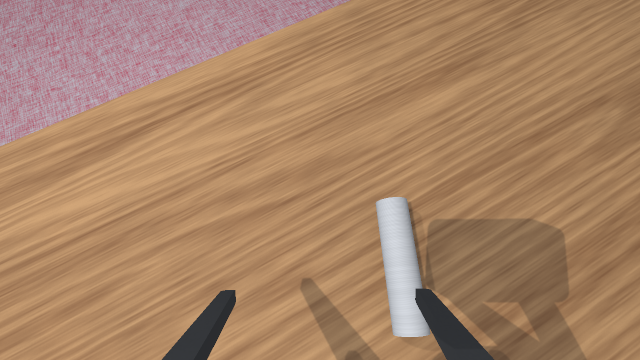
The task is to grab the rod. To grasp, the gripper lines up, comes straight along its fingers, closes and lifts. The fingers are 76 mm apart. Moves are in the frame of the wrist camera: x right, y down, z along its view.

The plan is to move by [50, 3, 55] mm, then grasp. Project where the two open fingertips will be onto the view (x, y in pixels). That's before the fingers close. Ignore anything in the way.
[343, 264] and [466, 263]

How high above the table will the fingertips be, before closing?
14 mm

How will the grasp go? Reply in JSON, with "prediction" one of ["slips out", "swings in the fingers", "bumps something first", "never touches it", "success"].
{"prediction": "success"}
